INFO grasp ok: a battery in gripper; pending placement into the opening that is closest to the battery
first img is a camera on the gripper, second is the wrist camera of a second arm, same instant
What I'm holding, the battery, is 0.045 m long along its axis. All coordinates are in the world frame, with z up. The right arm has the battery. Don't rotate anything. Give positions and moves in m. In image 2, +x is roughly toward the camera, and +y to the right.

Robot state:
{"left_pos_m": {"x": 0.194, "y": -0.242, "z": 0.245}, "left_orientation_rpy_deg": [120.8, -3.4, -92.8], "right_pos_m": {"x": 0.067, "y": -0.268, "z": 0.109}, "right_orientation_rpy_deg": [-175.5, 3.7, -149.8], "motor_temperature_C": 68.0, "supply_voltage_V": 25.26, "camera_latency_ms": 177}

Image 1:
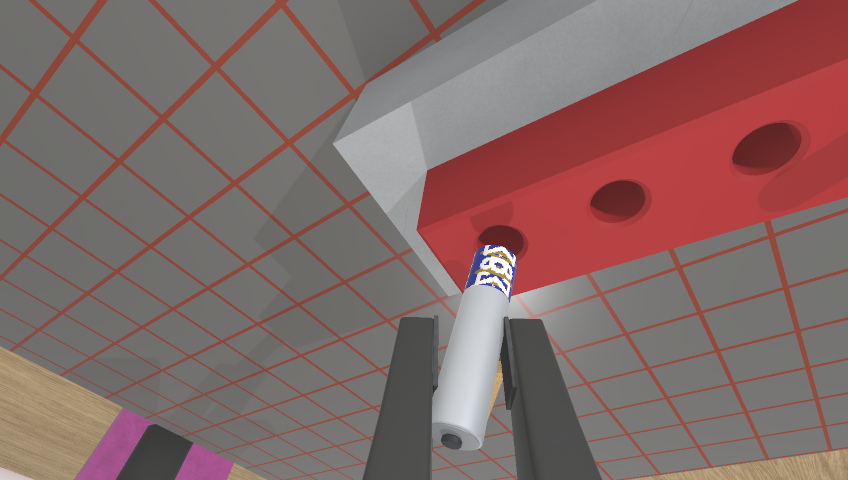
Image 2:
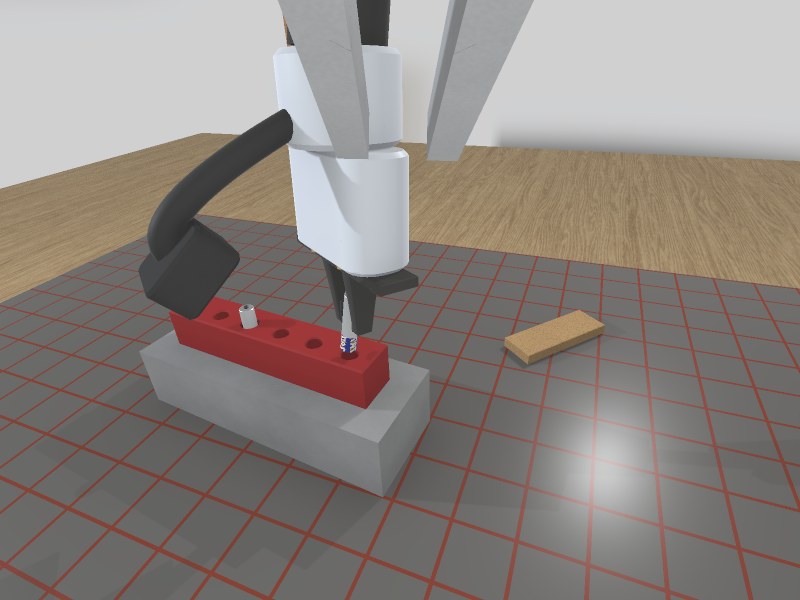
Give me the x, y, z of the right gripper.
{"x": 0.067, "y": -0.268, "z": 0.109}

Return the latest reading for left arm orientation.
[120.8, -3.4, -92.8]

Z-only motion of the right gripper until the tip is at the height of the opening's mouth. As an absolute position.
{"x": 0.067, "y": -0.268, "z": 0.103}

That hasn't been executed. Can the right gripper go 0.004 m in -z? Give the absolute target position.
{"x": 0.067, "y": -0.268, "z": 0.105}
